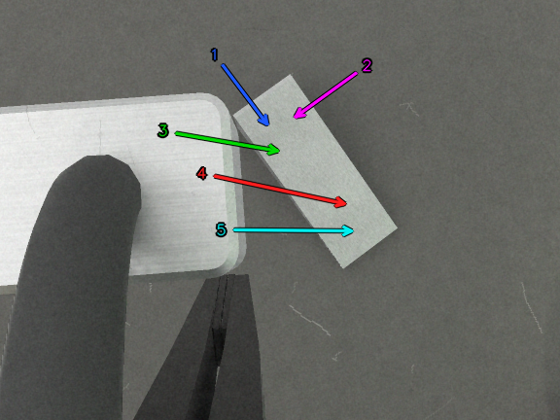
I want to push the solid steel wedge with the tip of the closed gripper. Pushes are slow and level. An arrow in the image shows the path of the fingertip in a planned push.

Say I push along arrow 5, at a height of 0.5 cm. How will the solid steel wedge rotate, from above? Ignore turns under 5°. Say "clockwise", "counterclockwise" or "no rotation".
counterclockwise
